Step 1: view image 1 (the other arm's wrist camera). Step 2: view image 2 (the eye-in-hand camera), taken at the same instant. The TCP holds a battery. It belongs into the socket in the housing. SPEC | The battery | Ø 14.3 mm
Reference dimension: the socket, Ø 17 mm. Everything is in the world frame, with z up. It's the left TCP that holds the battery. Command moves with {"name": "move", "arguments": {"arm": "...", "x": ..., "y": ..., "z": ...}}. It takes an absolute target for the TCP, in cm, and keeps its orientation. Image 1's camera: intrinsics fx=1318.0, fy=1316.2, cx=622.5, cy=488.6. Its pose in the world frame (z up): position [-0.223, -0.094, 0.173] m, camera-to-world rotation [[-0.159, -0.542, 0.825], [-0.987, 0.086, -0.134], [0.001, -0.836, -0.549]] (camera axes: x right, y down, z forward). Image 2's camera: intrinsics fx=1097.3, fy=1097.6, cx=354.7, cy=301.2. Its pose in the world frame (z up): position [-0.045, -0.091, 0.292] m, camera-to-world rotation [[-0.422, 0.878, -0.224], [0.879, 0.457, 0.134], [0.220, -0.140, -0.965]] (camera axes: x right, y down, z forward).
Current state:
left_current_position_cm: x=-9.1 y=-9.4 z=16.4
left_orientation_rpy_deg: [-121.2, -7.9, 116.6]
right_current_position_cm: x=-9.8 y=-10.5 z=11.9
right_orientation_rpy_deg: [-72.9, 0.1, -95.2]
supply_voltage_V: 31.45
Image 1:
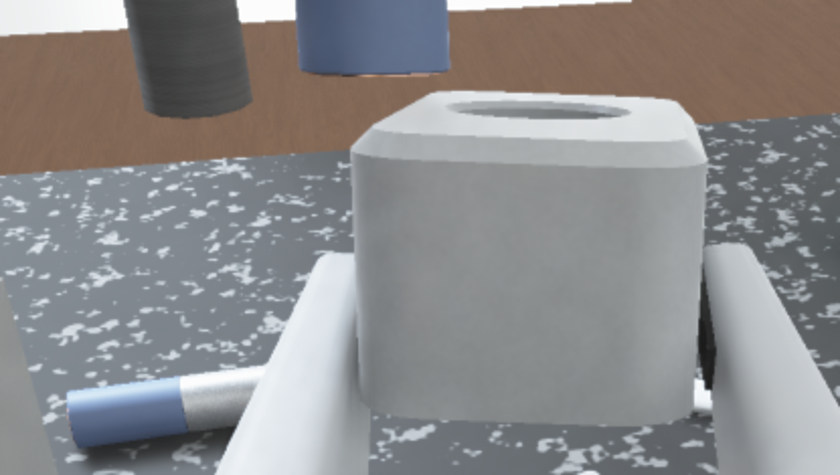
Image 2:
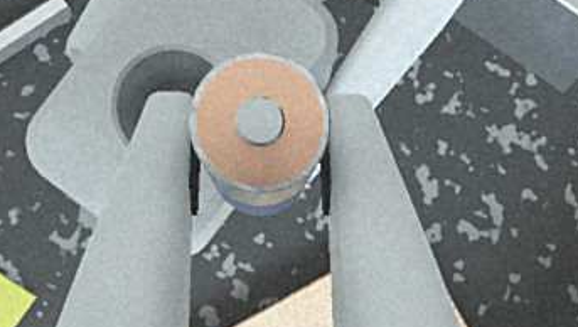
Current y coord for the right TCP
-10.5
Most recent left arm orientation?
[-121.2, -7.9, 116.6]
